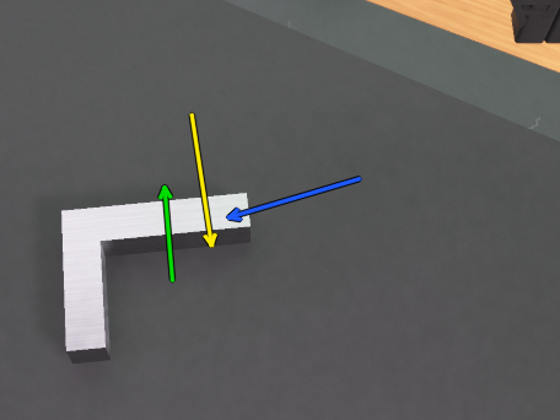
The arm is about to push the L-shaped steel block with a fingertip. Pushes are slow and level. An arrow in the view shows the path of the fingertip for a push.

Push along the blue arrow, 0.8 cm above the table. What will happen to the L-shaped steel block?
It slides along with almost no turn.
